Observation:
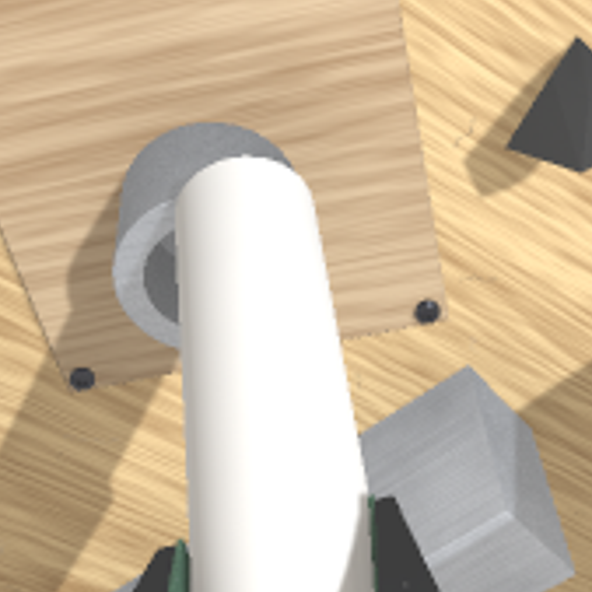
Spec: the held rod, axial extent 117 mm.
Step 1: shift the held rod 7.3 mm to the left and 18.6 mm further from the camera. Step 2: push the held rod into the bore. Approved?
No. Tilt the held rod's rear end 3 deg to the left and 5 deg nearer to the camera, pivoting on its tip. Then make that move, and slide it straight in.
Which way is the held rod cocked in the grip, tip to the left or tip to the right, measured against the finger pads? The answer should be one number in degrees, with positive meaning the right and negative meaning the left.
-2
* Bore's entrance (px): (211, 278)
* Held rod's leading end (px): (244, 214)
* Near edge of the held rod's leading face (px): (245, 156)
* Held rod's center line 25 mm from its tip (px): (253, 291)
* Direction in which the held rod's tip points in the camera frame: [-0.11, -0.67, 0.73]
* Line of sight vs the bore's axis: 35 deg
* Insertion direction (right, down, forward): [-0.07, -0.61, 0.79]
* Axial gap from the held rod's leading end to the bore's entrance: 3.1 mm
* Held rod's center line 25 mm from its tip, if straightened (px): (247, 283)
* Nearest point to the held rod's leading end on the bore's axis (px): (211, 286)
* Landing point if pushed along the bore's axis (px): (244, 206)
